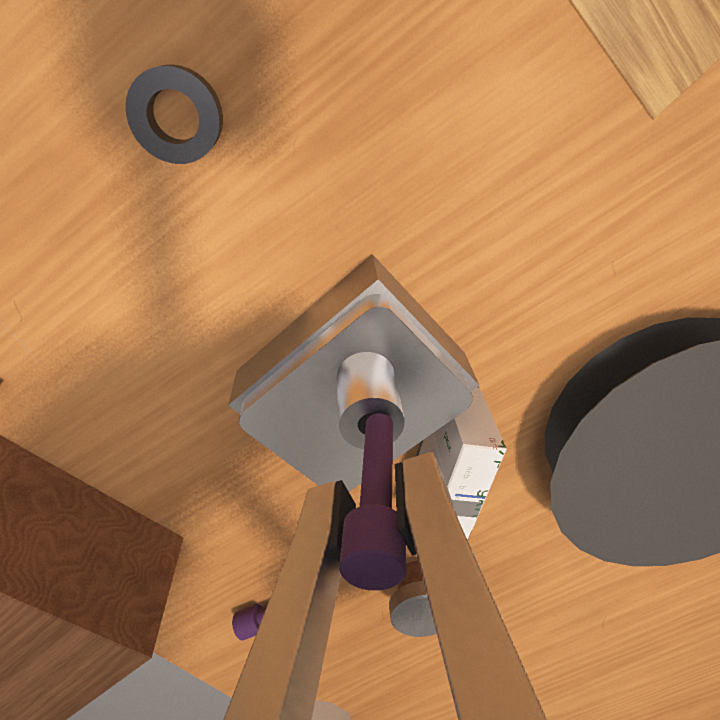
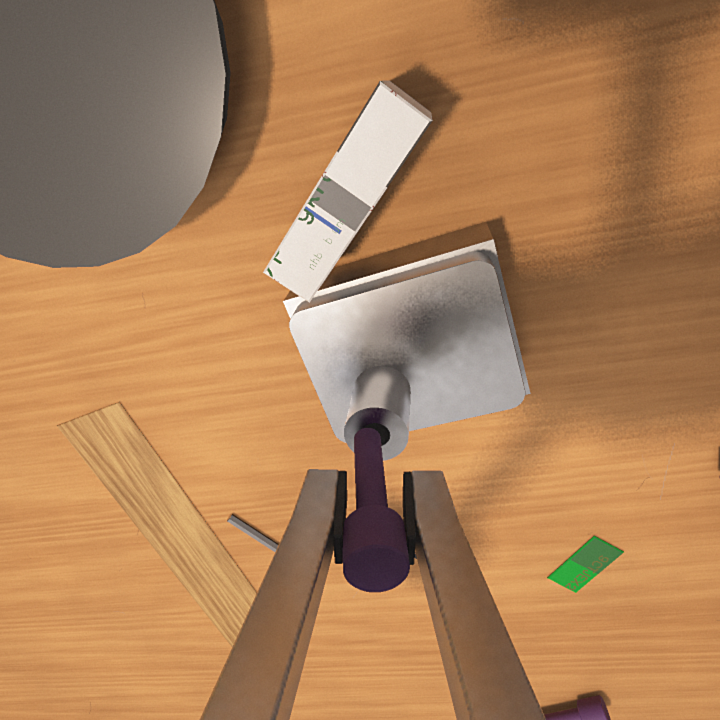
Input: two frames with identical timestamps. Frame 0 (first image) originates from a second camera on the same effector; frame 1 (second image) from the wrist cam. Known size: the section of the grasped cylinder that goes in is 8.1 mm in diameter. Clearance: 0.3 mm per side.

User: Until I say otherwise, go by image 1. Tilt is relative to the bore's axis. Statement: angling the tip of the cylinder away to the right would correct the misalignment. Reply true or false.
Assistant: false
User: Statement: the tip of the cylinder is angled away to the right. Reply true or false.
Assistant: true
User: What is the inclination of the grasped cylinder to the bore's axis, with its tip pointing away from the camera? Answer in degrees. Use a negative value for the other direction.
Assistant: -2
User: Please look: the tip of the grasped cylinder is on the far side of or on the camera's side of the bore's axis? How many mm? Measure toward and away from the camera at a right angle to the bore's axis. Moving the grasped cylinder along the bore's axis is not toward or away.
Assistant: 1 mm to the camera's side
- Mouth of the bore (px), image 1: (371, 424)
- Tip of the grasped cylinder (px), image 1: (379, 423)
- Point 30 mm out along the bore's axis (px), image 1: (381, 498)
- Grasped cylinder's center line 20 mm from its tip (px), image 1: (377, 474)
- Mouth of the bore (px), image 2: (376, 434)
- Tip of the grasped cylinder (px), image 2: (367, 438)
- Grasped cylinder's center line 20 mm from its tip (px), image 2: (370, 482)
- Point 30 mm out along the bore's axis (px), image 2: (366, 503)
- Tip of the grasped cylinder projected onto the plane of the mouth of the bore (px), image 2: (367, 435)
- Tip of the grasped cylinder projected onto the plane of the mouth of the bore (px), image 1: (379, 420)
